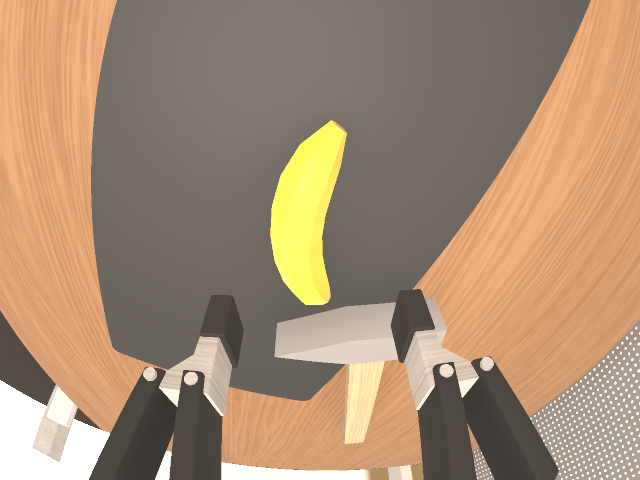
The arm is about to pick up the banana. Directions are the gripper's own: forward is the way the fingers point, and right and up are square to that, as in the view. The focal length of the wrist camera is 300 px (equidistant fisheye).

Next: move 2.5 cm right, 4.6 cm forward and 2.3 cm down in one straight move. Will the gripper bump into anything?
Yes
